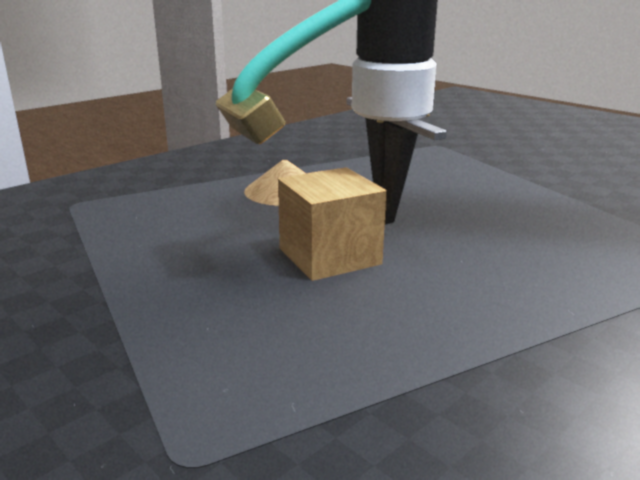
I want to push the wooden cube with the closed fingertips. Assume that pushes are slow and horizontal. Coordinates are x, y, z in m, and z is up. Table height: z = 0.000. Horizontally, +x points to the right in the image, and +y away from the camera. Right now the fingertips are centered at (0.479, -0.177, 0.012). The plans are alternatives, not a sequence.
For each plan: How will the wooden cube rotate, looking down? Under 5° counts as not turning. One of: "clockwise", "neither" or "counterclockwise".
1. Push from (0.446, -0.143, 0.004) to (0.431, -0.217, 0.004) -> clockwise
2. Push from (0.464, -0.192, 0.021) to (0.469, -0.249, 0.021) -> clockwise
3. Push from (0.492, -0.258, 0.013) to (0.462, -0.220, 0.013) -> counterclockwise
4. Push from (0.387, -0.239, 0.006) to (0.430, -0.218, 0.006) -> neither
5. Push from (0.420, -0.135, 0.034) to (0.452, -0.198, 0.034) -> clockwise
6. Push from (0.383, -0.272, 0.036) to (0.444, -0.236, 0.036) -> counterclockwise
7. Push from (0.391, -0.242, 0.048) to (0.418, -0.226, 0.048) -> neither
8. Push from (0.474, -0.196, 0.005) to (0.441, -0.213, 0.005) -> neither
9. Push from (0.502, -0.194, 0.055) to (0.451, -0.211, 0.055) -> neither
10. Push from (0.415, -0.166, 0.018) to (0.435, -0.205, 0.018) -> clockwise
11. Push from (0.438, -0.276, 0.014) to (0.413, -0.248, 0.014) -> clockwise
